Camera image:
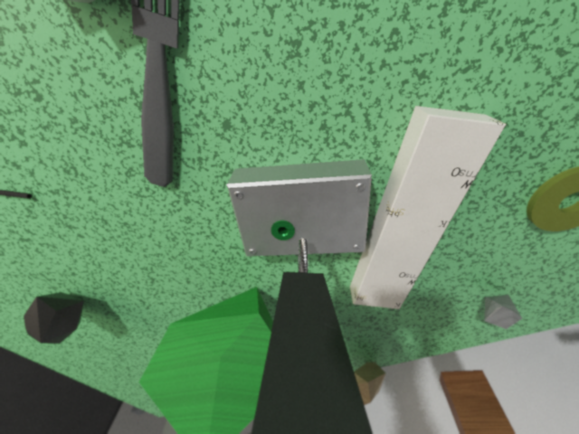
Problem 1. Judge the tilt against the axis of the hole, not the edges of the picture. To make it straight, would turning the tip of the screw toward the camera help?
No

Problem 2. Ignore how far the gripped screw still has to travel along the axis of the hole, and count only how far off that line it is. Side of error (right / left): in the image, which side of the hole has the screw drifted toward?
Right

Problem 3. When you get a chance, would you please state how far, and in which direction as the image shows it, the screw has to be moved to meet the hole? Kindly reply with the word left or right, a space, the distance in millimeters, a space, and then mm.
left 12 mm
